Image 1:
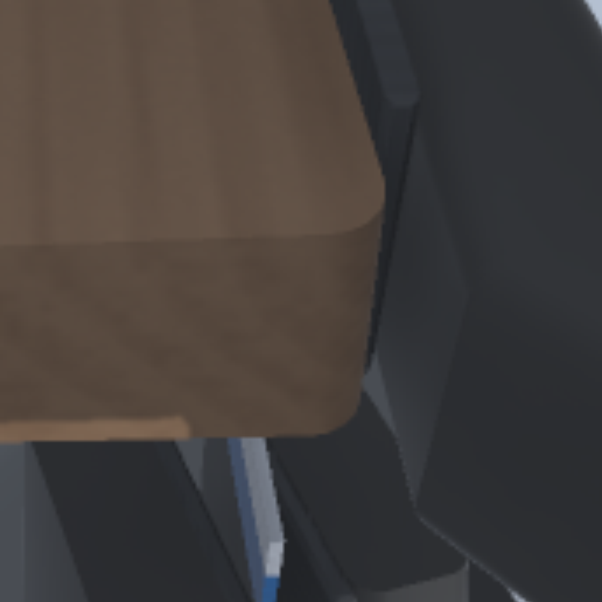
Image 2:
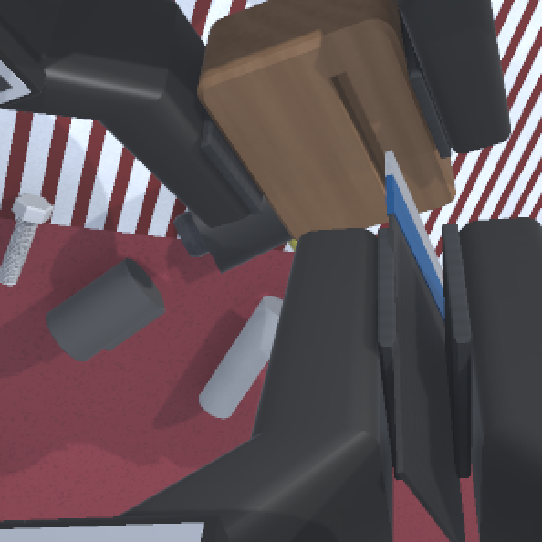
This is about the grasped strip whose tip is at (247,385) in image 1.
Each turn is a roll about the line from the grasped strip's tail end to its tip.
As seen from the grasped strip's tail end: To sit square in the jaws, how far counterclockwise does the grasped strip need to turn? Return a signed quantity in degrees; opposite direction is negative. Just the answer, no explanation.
-14
